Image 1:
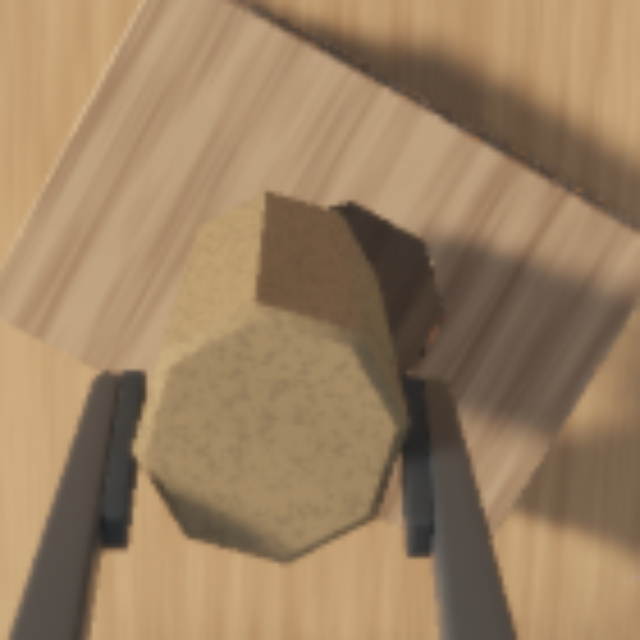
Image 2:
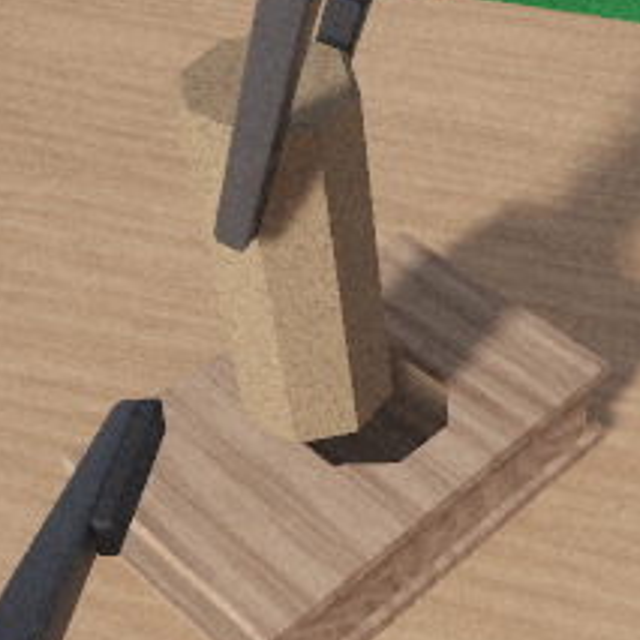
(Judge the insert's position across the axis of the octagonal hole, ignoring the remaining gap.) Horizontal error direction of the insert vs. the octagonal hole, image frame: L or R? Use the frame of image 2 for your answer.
L
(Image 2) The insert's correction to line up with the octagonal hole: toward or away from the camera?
Away
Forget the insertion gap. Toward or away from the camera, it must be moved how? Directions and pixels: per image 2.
Away from the camera
